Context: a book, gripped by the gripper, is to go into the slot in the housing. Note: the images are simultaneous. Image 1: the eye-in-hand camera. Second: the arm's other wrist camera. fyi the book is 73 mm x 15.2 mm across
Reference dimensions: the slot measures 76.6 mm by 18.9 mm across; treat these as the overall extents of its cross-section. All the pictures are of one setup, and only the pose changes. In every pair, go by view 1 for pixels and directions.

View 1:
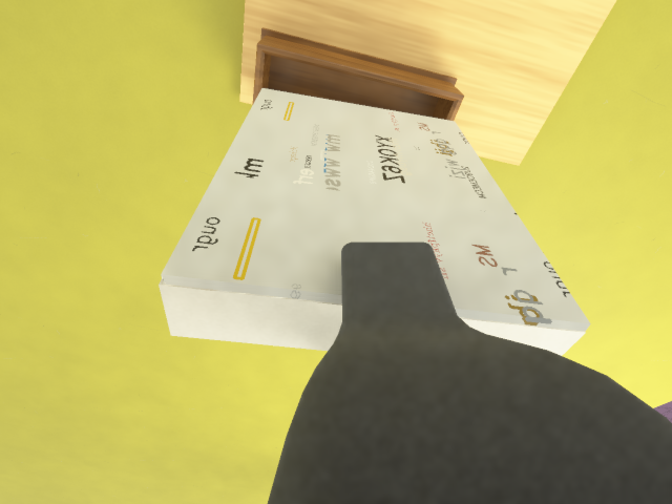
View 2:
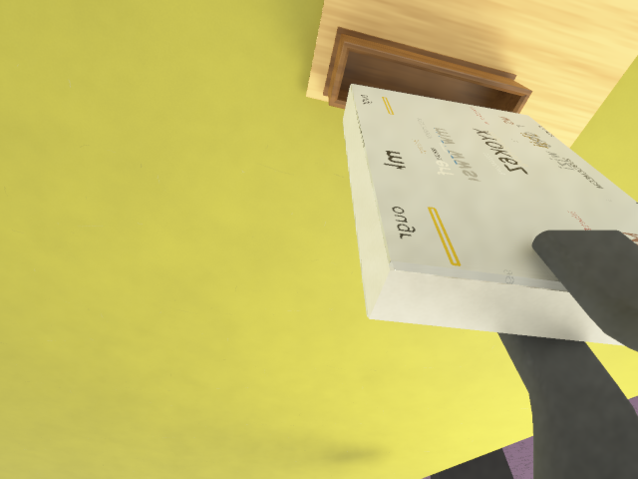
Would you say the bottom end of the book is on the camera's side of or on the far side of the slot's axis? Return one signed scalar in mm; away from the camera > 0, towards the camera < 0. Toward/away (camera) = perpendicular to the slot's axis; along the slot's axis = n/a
4.2

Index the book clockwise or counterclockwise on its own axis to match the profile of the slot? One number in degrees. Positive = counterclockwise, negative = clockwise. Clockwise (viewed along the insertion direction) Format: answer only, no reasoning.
-3

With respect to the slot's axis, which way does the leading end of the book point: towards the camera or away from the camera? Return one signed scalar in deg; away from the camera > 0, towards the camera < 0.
-2

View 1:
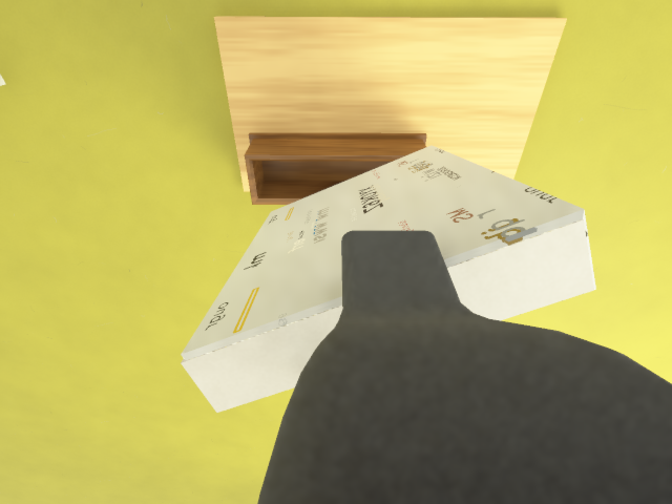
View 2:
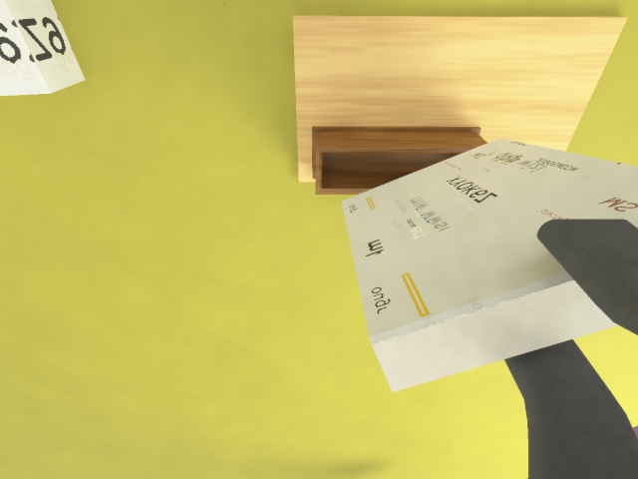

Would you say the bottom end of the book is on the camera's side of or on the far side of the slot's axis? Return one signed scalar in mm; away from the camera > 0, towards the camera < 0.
0.9

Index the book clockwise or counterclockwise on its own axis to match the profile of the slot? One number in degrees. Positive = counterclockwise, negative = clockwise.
-23

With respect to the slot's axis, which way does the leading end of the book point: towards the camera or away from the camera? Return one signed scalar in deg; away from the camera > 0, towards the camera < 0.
14

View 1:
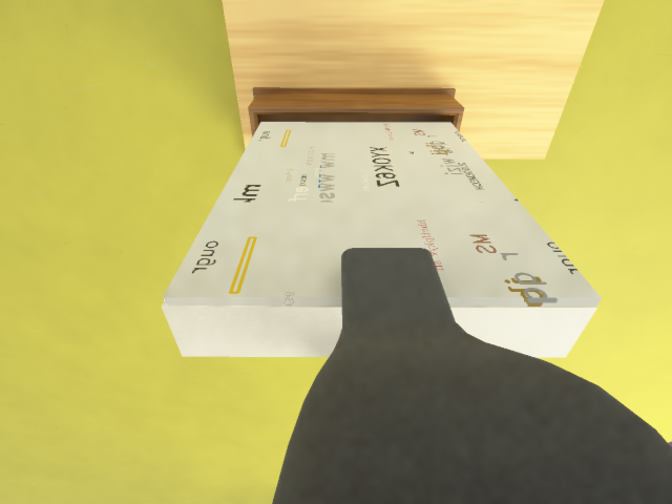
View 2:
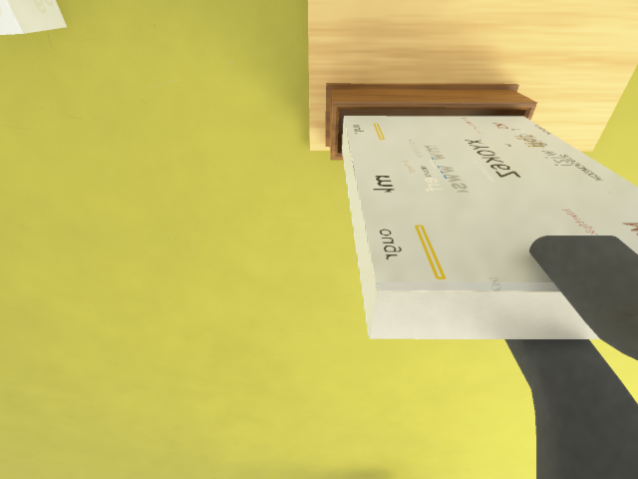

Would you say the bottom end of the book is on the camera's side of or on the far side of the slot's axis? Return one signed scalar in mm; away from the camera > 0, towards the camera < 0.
0.0

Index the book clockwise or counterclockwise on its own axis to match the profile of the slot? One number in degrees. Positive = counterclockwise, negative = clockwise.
0

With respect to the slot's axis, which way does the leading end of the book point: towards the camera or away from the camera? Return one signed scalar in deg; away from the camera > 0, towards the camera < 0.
0

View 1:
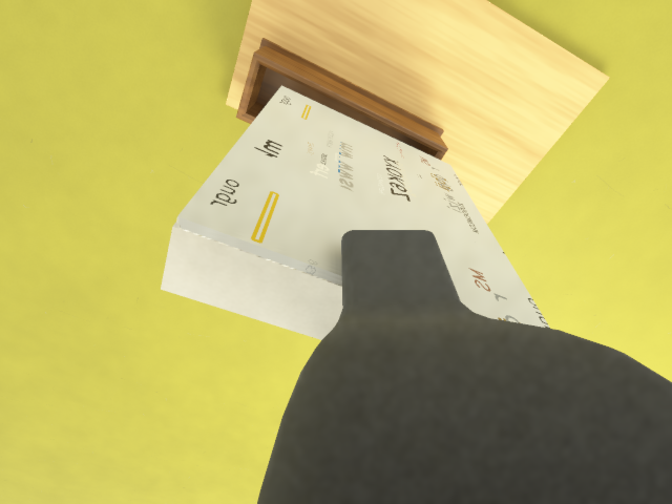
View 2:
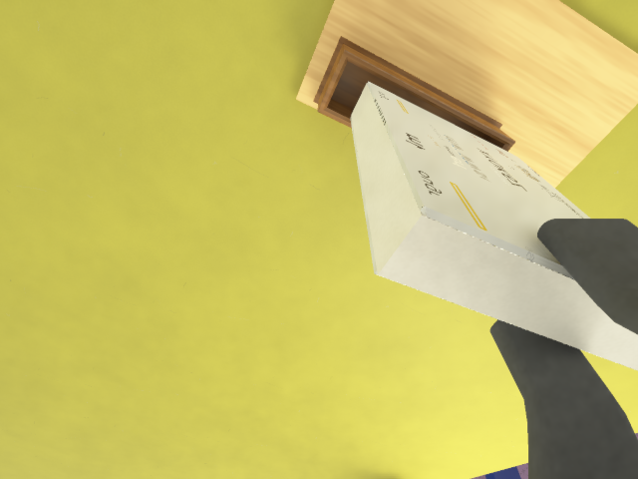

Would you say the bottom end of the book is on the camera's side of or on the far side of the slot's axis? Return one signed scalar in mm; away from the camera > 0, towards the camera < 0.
4.0

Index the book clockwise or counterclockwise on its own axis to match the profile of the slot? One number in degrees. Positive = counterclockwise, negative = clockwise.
-1

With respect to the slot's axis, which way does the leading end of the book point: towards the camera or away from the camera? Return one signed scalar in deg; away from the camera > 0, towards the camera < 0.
0

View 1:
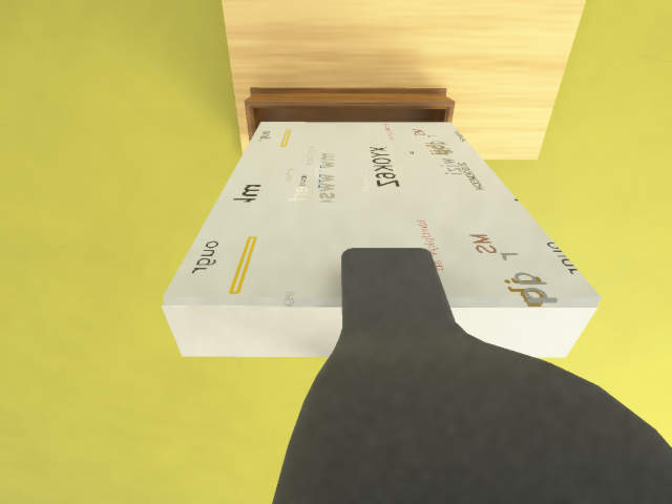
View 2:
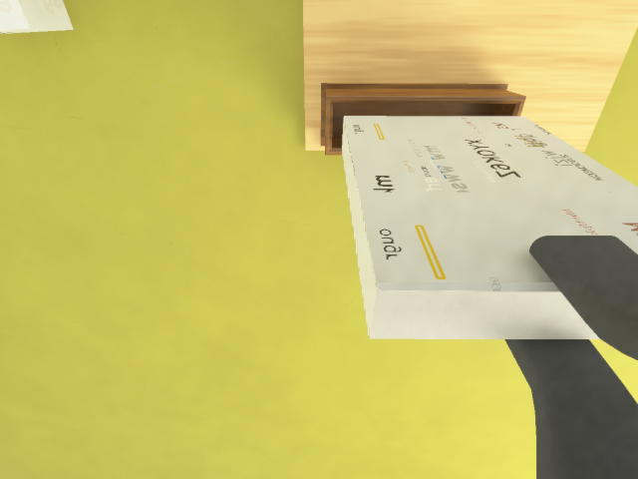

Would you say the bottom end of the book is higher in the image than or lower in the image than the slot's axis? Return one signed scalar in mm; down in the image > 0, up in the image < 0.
1.6

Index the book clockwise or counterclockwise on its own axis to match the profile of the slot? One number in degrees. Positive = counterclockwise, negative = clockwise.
0

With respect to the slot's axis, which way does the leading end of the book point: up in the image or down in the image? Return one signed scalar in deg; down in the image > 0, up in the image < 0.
-5

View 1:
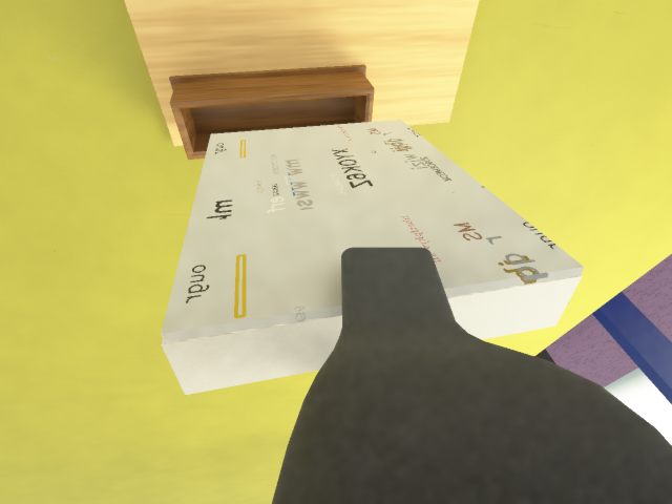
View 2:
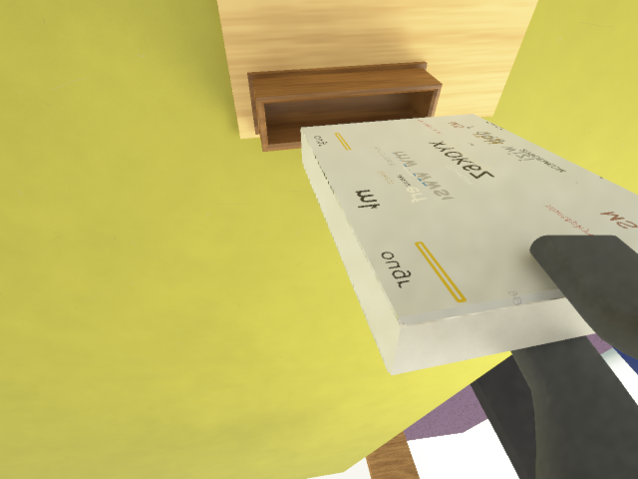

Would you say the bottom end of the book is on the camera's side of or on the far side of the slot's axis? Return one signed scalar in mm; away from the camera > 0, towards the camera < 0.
2.0

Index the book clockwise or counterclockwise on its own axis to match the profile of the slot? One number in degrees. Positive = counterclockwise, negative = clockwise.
0

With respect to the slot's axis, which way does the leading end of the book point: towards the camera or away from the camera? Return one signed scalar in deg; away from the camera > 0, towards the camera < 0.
9
